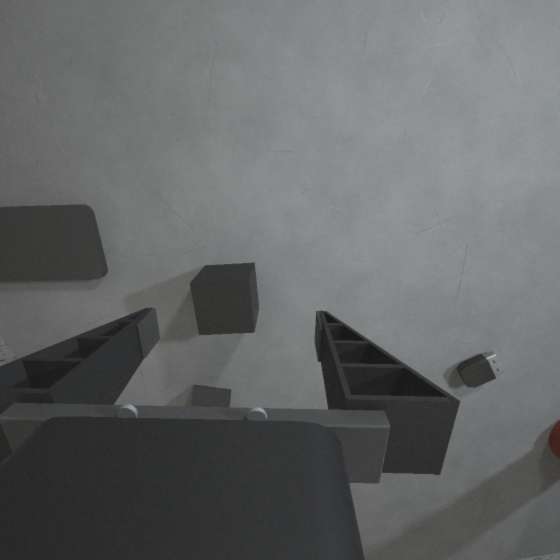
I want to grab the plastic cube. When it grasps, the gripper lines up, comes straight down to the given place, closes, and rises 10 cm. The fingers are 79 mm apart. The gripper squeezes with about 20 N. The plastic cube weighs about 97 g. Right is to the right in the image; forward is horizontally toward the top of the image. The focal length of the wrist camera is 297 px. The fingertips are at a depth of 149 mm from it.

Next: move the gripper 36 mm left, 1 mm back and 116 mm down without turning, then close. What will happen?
A finger catches its edge, and pushes it aside.

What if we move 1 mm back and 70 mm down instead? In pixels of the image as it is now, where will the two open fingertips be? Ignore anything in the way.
(197, 278) and (306, 280)

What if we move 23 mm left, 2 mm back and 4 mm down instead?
(116, 322) and (268, 325)
